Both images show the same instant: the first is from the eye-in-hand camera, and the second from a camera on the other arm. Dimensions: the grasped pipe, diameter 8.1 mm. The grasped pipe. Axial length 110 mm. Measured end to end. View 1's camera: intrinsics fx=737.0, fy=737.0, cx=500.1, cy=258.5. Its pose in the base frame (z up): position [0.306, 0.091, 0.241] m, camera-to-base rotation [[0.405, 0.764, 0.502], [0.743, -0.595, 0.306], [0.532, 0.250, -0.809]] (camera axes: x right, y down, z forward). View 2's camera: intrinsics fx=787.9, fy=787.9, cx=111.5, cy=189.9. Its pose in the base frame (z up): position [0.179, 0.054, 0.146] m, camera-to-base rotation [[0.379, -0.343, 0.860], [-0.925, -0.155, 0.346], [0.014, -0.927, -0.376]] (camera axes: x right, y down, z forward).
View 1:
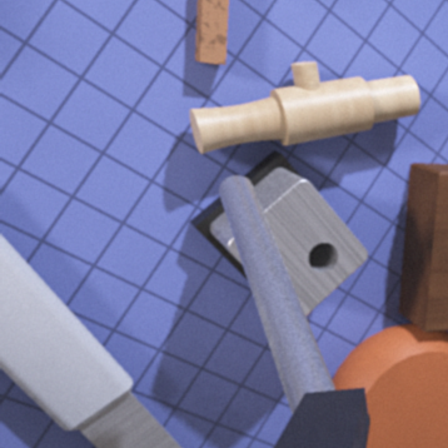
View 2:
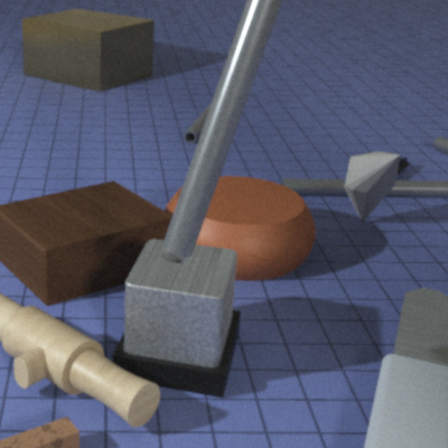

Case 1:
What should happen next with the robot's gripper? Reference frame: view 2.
Swing the grasped pipe's back end 16 degrees to the left and 9 degrees nearer to the camera, pivoting on its tip. Move the grasped pipe 39.1 mm further from the camera. Then push it straight in.
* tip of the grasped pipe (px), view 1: (236, 190)
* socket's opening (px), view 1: (323, 257)
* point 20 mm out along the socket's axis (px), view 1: (347, 275)
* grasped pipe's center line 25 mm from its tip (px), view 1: (255, 242)
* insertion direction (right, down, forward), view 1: [-0.53, -0.25, 0.81]
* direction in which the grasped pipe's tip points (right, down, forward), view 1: [-0.43, -0.53, 0.73]
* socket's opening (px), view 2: (176, 256)
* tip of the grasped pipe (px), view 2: (176, 250)
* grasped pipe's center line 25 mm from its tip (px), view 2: (207, 162)
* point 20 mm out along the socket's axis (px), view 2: (179, 198)
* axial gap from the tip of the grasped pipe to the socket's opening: 21.2 mm
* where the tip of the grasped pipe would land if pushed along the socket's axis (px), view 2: (173, 320)
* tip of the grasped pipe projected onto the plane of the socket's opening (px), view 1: (217, 176)
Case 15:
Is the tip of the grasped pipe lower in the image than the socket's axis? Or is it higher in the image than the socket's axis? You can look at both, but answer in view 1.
higher
